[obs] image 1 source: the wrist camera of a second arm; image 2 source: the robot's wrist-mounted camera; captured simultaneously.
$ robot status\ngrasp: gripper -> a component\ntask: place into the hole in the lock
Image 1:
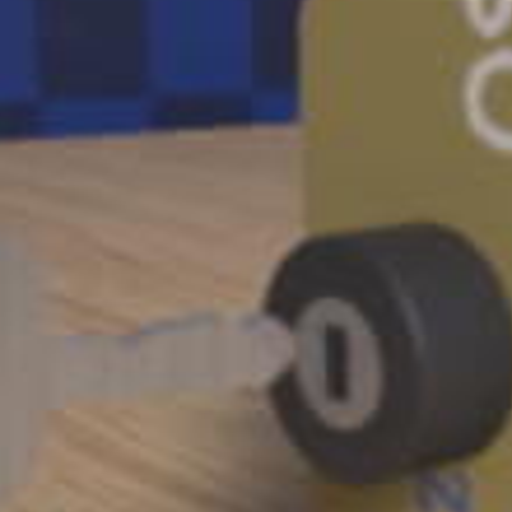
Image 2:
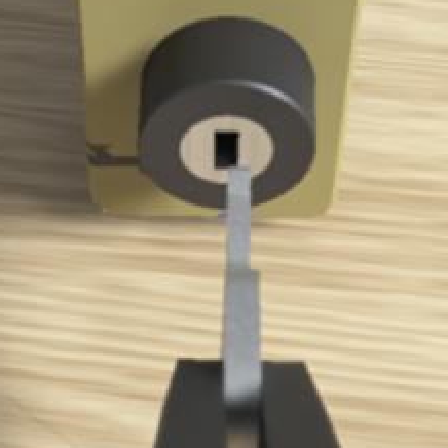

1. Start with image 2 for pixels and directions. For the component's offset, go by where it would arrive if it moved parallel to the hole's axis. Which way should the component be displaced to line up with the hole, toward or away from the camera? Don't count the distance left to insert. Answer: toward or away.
away

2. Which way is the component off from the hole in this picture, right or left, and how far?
Right, 1.7 mm

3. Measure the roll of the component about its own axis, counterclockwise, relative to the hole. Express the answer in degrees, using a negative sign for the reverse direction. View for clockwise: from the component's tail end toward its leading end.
-1.1

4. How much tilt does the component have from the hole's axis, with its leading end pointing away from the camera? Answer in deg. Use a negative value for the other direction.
5.3

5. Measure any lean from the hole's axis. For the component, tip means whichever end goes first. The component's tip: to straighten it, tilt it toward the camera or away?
Toward, by 5.3°.

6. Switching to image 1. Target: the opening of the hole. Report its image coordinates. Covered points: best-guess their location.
(336, 363)

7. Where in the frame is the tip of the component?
(286, 343)

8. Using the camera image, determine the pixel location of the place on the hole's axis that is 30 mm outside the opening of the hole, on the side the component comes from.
(58, 422)

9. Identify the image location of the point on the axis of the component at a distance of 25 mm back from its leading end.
(40, 363)

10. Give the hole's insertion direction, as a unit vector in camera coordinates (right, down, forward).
[0.68, -0.19, 0.71]

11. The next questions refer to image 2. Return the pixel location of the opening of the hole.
(226, 150)

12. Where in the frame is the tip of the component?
(238, 172)

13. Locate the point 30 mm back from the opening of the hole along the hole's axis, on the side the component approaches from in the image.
(223, 324)

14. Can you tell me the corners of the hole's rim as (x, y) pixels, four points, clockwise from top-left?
(214, 130), (240, 130), (238, 169), (213, 169)

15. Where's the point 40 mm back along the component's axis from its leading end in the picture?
(237, 406)

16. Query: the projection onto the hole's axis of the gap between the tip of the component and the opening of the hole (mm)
7.3 mm

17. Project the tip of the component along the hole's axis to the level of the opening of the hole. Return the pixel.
(239, 132)

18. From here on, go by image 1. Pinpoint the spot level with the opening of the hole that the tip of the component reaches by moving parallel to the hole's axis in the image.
(347, 331)
